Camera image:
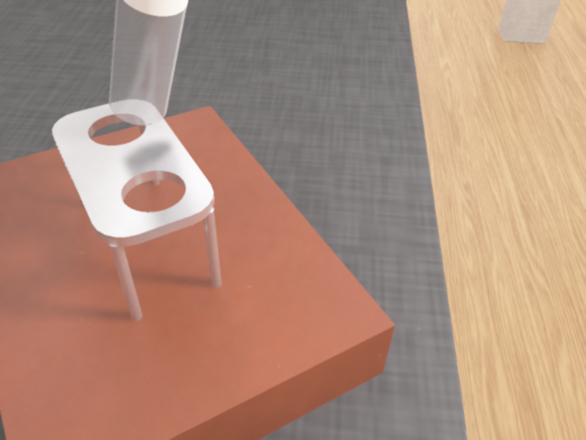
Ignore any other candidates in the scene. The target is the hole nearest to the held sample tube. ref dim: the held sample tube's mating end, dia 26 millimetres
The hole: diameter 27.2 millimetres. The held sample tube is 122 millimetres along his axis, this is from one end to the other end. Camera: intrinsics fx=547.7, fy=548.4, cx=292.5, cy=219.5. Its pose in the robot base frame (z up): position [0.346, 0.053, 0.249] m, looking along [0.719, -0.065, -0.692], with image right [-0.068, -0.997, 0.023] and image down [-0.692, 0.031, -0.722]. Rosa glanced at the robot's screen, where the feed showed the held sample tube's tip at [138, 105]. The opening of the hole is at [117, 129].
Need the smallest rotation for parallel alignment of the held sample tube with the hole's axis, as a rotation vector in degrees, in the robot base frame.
[-16, 12, 0]
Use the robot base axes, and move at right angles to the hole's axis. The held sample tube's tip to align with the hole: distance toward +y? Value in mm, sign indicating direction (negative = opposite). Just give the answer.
+12.4
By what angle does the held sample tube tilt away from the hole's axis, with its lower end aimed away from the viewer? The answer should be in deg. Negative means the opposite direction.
+16
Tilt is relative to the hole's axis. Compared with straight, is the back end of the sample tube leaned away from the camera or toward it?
Toward the camera
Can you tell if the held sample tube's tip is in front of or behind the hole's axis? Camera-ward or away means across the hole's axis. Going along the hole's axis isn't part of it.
in front
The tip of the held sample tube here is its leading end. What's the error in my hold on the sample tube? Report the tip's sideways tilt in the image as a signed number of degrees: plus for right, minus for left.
-13°
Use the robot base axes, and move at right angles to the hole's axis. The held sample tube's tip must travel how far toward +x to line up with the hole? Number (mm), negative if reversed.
+1.3
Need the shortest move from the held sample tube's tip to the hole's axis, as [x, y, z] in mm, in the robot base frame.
[1.3, 12.4, 0.0]
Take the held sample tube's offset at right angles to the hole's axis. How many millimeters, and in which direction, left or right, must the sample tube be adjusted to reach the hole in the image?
11.7 mm, left
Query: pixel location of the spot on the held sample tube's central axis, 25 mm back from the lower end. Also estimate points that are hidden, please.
[143, 64]
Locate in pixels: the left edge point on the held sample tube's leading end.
[112, 106]
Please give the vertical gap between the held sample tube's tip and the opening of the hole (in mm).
13.4
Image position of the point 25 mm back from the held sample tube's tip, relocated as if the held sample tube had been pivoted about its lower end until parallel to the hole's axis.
[128, 55]
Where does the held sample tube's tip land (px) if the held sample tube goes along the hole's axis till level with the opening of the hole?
[143, 130]
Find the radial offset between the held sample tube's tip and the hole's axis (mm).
12.5
